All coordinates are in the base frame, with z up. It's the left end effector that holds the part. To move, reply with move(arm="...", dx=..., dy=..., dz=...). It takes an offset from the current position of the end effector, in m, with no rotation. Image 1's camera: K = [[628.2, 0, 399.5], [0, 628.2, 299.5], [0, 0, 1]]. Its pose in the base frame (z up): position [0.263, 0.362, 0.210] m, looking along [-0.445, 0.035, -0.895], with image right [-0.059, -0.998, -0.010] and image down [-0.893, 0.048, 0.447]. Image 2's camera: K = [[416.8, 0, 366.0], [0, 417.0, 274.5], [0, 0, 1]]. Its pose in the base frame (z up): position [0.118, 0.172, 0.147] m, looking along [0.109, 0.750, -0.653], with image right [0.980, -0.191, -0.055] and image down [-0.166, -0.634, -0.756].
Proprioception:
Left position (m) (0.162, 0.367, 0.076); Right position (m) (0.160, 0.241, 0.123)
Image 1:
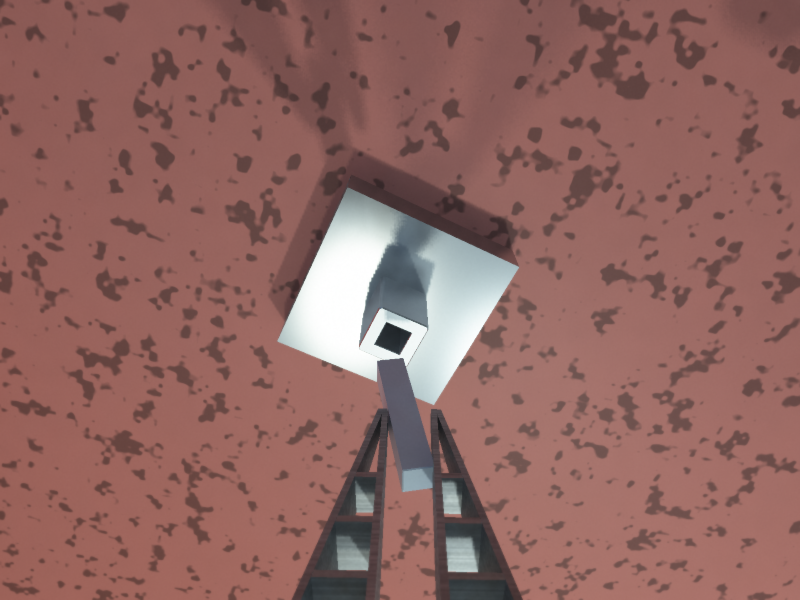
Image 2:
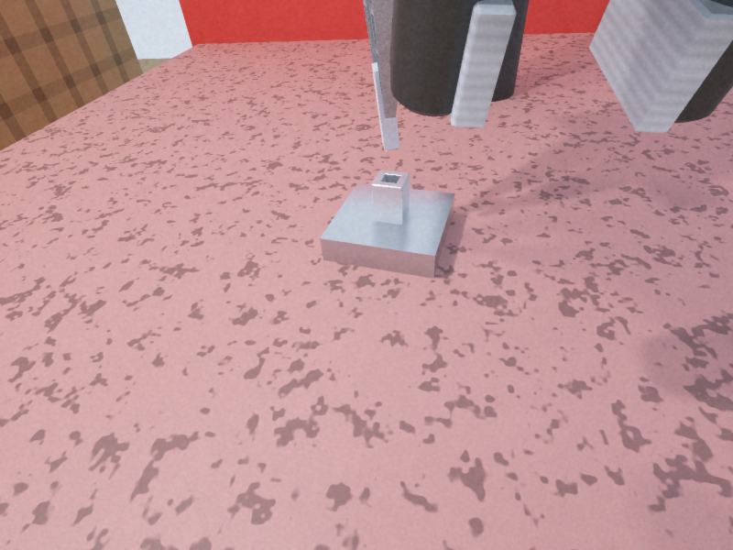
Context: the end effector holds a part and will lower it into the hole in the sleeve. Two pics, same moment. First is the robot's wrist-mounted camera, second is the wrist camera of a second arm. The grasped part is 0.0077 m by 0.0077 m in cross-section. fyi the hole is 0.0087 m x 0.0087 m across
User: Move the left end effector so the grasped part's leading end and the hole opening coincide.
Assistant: move(arm="left", dx=-0.001, dy=-0.001, dz=-0.018)

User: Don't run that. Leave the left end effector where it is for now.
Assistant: move(arm="left", dx=0.000, dy=0.000, dz=0.000)
